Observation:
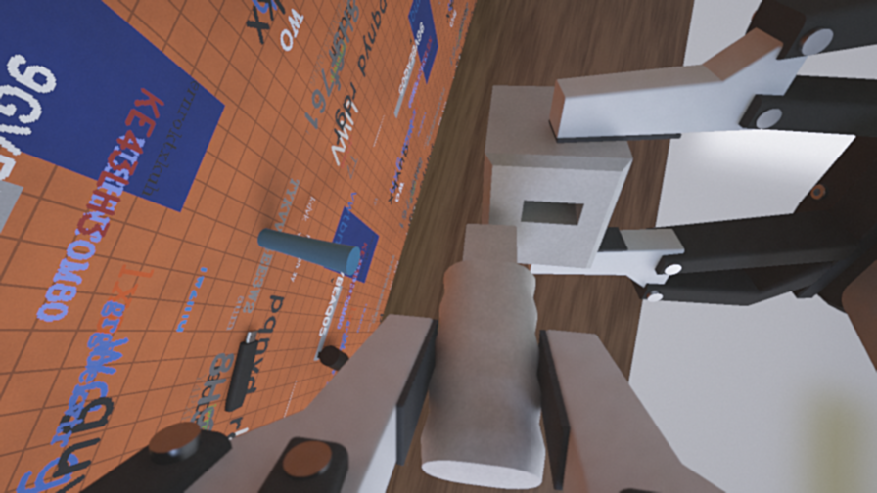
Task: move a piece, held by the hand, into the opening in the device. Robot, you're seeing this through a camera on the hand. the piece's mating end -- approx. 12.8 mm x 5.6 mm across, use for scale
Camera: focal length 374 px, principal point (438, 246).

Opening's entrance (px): (551, 213)
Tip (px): (491, 231)
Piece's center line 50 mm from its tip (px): (482, 435)
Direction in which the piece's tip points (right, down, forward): [0.12, -0.74, 0.66]
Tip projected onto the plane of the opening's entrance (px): (491, 224)
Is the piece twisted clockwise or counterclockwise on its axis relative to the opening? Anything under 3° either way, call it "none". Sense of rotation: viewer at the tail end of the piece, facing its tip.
none
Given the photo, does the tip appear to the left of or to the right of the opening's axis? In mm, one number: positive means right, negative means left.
-15.1
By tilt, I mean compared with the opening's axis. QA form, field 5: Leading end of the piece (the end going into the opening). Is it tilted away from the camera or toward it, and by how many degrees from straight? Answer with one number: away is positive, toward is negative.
-1.6°
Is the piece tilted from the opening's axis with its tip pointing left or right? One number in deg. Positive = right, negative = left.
-1.5
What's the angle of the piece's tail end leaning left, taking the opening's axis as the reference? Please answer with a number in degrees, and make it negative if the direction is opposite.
-1.5
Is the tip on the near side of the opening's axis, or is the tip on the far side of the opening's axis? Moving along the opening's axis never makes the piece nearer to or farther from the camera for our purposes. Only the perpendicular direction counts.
Far side
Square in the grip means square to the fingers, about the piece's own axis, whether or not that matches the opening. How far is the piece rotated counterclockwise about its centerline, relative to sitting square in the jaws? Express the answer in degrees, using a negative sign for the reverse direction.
0.0
